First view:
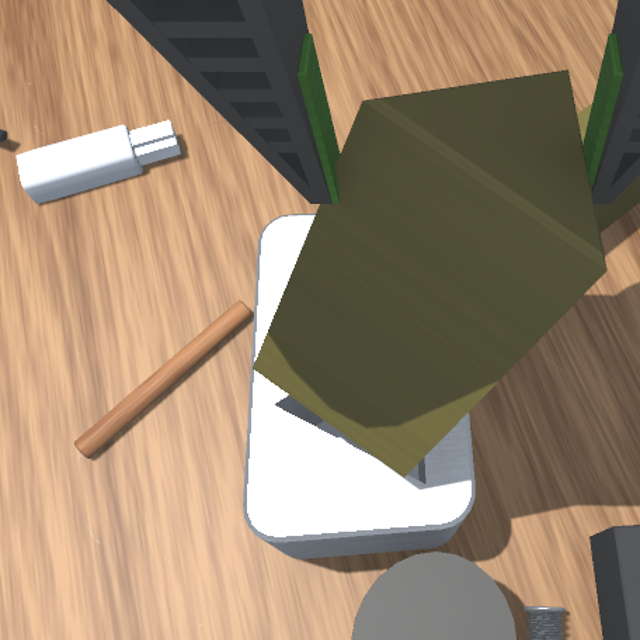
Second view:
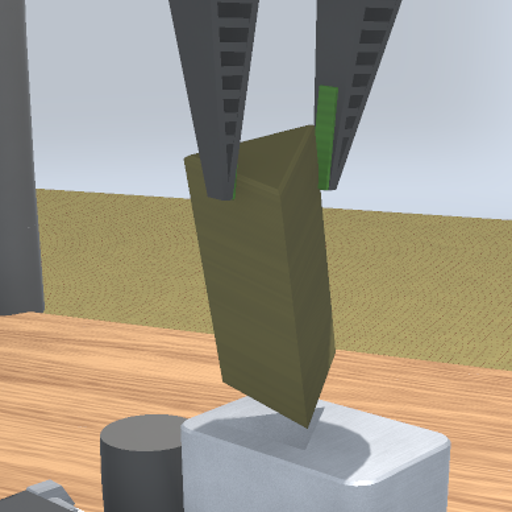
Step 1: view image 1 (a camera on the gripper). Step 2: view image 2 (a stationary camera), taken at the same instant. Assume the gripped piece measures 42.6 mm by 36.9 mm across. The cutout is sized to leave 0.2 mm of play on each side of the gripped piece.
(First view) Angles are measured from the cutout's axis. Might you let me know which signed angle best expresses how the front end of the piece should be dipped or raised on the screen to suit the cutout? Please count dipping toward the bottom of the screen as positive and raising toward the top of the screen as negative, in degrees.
-10°
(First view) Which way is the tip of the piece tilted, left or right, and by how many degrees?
Left, 18 degrees
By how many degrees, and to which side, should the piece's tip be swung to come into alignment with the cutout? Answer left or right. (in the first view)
18 degrees, right
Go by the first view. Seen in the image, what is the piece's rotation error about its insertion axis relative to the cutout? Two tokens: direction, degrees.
clockwise 5
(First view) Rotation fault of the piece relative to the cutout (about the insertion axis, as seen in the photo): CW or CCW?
CW
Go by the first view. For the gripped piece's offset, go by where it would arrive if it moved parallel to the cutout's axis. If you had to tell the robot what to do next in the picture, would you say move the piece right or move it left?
I'd say move it right.
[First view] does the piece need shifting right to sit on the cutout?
yes
